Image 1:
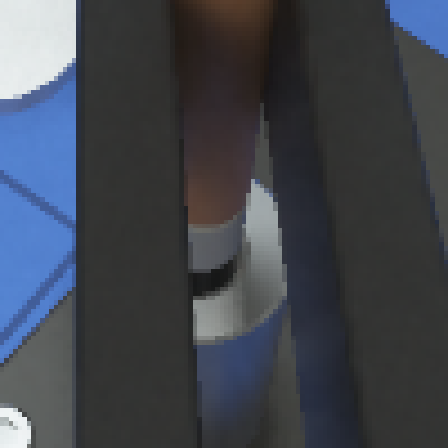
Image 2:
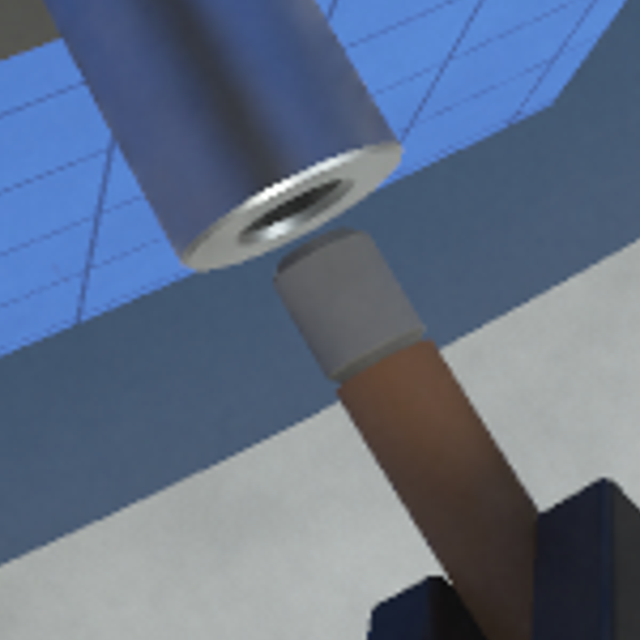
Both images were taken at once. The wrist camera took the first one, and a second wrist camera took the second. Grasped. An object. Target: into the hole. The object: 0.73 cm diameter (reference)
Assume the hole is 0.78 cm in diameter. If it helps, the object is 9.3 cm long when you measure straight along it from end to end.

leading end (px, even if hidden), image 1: (197,235)
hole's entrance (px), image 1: (194,248)
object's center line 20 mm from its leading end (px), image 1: (210,119)
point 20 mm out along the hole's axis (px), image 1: (206,136)
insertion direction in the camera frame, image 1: [0.00, 0.59, 0.81]
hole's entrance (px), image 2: (295,212)
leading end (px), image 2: (313,246)
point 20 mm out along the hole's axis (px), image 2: (449,469)
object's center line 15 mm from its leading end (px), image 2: (428,439)
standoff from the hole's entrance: 0.3 cm
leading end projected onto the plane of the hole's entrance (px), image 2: (294,213)
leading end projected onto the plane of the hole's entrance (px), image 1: (196,248)
